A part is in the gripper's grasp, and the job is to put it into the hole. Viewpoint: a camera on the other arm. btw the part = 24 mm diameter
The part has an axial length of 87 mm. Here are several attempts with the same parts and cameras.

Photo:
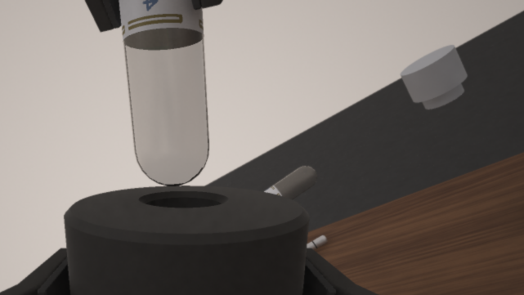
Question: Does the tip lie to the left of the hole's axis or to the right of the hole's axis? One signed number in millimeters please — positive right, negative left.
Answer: -2.9

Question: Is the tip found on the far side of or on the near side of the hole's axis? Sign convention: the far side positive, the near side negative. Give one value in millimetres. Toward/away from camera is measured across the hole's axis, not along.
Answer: 2.4

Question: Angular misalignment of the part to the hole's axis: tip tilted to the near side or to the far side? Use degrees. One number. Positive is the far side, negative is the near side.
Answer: -1.2

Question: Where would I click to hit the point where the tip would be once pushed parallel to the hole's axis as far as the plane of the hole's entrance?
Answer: [174, 197]

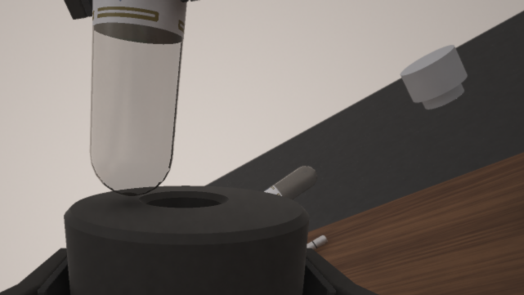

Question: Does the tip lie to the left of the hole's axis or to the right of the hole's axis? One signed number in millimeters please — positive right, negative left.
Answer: -16.9

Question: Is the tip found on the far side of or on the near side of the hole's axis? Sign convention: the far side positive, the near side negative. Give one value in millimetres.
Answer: -6.1

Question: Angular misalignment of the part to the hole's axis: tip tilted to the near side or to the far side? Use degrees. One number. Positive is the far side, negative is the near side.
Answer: 2.8

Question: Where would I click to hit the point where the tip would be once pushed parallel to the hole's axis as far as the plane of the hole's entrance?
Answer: [129, 202]

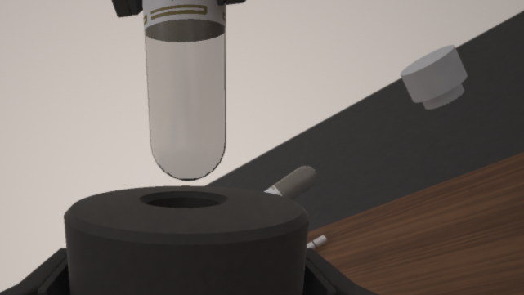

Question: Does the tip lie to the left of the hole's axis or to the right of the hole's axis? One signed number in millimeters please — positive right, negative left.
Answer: 1.7

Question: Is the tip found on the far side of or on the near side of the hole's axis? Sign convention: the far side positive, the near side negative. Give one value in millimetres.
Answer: 1.5

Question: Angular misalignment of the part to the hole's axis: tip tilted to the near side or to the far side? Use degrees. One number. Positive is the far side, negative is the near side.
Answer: -0.9

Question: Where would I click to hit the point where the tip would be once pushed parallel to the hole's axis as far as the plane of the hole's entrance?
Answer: [189, 197]

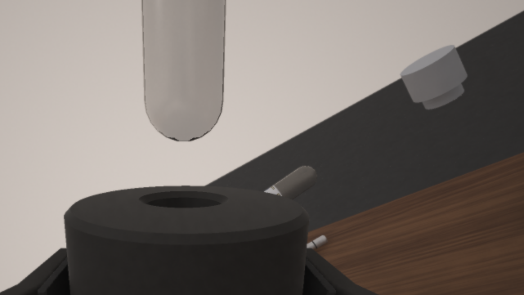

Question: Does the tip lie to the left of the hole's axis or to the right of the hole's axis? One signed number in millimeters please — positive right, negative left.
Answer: 0.0

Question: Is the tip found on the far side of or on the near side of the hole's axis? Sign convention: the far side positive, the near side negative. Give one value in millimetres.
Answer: 0.0

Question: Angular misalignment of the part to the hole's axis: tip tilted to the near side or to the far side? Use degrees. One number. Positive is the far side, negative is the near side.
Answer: 0.0

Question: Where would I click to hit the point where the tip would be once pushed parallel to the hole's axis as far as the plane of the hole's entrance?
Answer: [183, 198]

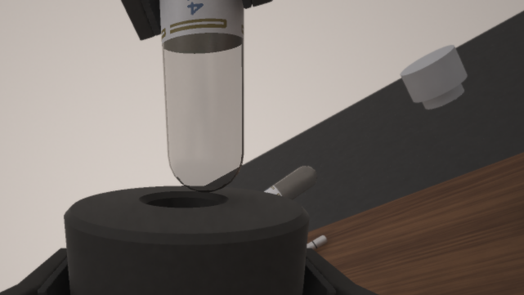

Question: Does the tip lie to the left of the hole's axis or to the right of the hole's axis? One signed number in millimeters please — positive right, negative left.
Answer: 7.3

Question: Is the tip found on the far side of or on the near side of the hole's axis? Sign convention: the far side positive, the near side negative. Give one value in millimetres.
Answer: 0.6

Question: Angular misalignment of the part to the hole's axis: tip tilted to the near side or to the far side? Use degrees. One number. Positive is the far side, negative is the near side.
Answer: -1.0

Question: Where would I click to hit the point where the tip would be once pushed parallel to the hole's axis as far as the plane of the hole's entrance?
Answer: [206, 198]

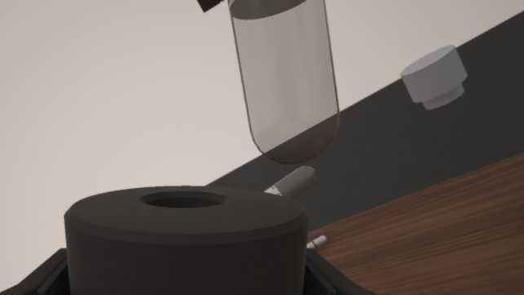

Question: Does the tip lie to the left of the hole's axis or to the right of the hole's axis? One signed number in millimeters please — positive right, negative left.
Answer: 34.0

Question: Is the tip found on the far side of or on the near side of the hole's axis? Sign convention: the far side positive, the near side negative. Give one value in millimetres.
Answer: -7.3

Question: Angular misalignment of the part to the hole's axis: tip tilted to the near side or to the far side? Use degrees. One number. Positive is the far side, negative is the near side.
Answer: -4.2

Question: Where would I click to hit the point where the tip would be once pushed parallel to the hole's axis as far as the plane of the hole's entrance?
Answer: [295, 206]

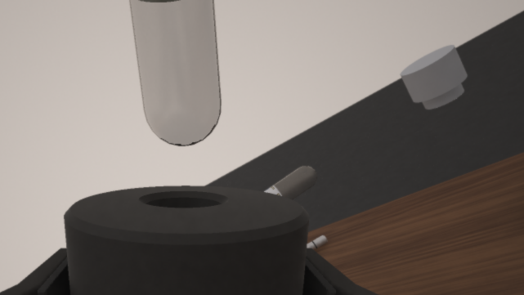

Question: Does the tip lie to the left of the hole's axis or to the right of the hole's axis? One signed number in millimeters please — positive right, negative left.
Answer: 0.8

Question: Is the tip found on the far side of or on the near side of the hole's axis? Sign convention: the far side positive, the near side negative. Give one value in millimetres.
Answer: 1.8

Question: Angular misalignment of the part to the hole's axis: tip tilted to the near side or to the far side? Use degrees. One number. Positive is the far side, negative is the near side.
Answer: 1.9

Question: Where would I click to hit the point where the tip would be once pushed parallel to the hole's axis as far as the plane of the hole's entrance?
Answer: [186, 197]
